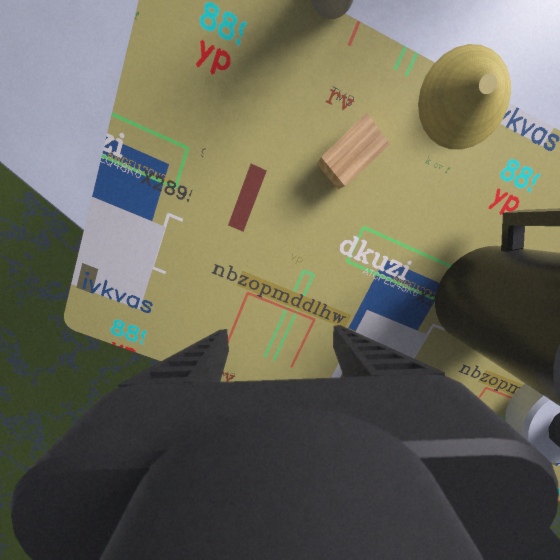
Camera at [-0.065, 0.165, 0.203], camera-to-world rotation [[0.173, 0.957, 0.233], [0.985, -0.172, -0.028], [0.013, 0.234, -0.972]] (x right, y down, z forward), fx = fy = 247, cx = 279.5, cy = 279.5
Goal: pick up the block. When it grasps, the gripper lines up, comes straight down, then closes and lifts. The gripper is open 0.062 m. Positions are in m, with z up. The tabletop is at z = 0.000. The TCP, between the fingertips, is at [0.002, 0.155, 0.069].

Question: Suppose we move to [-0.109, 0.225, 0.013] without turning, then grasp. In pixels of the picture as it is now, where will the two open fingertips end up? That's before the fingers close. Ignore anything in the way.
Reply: [305, 142] and [394, 139]

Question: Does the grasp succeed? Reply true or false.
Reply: true

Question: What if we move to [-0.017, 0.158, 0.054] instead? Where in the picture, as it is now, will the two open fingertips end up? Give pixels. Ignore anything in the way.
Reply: [230, 301] and [328, 297]

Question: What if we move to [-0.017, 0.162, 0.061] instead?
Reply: [235, 304] and [337, 301]

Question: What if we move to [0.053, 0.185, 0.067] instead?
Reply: [291, 402] and [387, 399]

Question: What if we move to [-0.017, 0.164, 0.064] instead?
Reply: [236, 305] and [341, 302]

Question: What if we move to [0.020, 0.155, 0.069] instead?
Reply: [235, 367] and [336, 364]

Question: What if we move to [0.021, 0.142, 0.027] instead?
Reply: [226, 340] and [306, 337]

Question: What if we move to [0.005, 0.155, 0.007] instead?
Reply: [243, 309] and [317, 306]
